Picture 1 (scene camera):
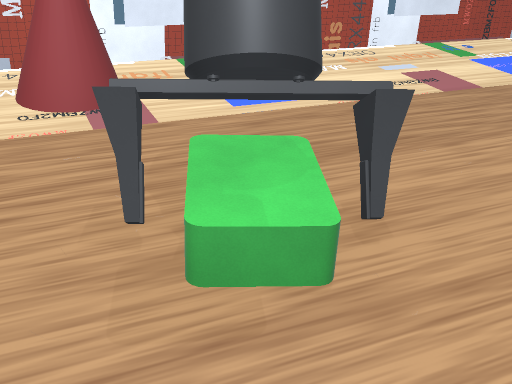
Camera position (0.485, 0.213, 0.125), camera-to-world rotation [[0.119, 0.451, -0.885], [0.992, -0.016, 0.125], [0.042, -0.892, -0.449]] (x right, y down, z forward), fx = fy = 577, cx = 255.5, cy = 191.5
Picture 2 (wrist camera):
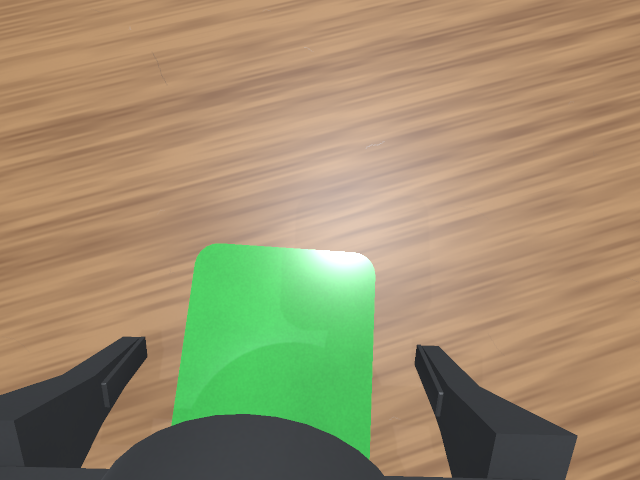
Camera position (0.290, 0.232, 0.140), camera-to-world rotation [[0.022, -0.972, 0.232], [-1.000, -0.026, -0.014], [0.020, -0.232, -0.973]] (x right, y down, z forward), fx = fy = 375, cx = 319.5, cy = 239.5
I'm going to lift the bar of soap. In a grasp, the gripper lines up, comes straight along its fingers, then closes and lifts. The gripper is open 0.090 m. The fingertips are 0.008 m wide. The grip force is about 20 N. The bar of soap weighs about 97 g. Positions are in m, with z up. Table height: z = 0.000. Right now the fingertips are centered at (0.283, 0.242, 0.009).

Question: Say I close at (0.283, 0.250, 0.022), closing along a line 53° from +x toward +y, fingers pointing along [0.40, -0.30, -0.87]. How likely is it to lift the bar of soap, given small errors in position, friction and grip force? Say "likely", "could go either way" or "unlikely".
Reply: unlikely
